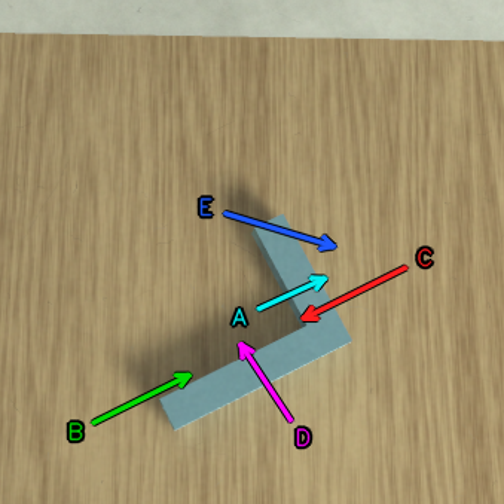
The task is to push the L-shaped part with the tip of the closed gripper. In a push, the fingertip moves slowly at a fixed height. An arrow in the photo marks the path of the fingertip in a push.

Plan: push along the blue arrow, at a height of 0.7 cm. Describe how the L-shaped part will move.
It slides, and turns clockwise by about 35° (seen from above).
